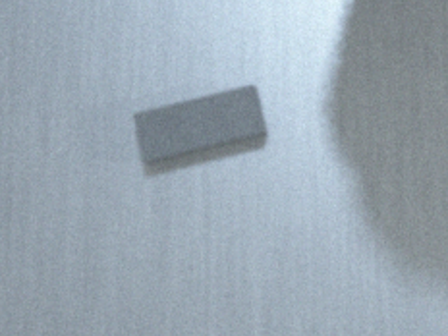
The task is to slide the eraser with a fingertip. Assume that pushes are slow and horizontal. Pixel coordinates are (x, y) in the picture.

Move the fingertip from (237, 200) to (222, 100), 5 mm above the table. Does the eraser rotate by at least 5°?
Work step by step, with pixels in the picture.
In the picture, it goes mostly up.
The center of mass is at (201, 124).
The push's line passes right of the center of mass.
Pushing up, right of the center of mass, turns it counterclockwise.
Answer: Yes.
